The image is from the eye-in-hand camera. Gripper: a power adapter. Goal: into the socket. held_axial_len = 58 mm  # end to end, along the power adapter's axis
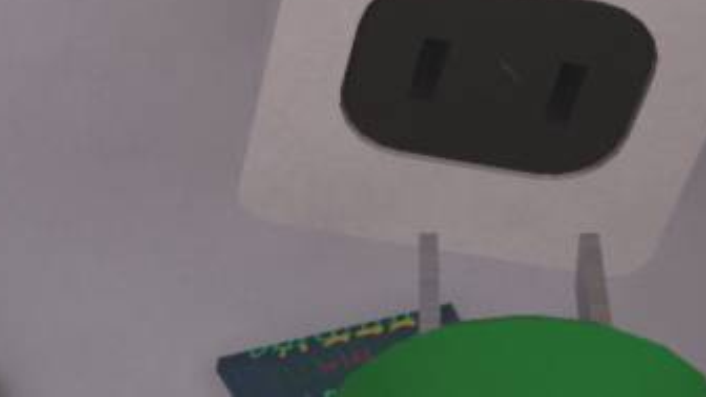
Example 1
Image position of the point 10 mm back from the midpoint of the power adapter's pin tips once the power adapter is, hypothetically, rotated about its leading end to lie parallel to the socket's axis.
(515, 362)
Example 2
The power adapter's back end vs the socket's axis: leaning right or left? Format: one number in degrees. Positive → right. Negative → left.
0
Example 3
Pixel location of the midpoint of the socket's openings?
(497, 82)
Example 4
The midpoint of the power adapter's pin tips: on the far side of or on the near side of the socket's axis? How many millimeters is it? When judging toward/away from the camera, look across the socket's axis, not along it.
Far side, 3 mm
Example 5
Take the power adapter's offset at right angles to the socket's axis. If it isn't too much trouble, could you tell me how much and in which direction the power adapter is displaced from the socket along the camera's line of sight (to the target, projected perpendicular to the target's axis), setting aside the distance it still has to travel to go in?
3 mm away from the camera
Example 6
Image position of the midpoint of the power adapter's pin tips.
(507, 256)
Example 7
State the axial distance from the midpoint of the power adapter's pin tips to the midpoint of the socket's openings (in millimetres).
18 mm
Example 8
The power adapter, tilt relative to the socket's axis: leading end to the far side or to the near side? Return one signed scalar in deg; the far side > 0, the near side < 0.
0
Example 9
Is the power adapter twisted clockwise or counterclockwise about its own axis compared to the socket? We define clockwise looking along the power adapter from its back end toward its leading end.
Counterclockwise
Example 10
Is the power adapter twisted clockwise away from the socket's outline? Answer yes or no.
No
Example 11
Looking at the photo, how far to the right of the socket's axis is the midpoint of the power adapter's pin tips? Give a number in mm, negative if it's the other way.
0
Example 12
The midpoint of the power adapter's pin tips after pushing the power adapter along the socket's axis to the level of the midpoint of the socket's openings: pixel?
(495, 106)
